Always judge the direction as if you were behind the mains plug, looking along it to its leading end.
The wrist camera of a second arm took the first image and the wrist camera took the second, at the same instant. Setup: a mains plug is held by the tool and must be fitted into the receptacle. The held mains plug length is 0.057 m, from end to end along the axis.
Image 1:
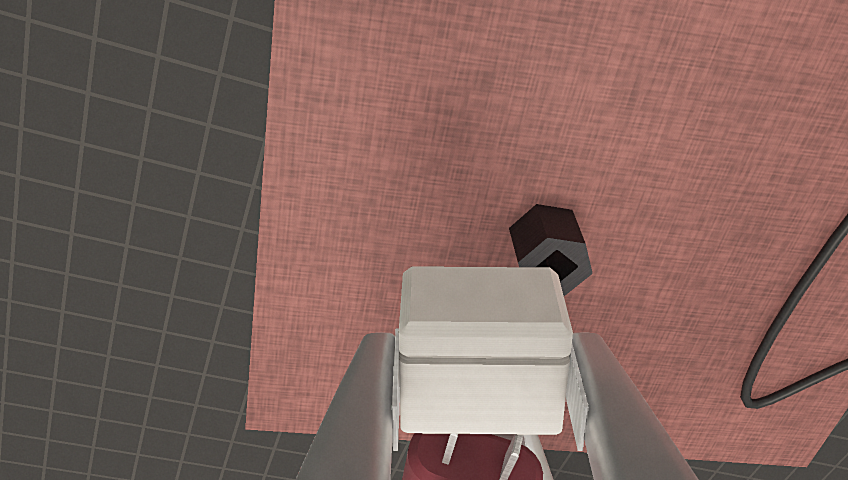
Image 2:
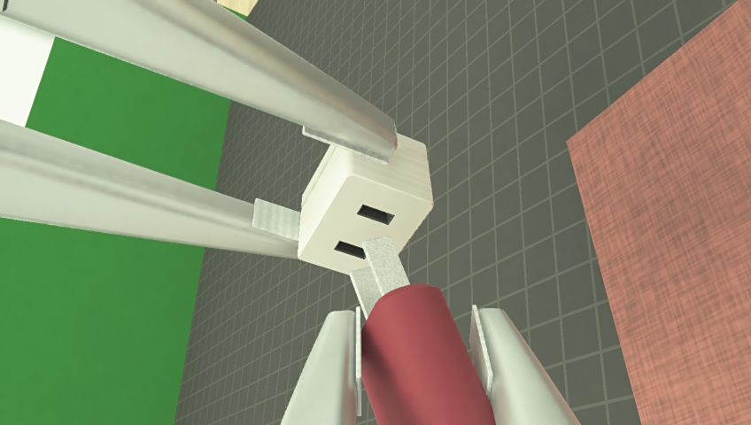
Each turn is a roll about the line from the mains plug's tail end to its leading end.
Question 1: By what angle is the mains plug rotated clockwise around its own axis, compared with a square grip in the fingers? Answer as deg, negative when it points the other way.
14
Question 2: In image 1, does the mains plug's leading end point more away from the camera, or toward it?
Toward
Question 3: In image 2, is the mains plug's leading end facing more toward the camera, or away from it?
Away
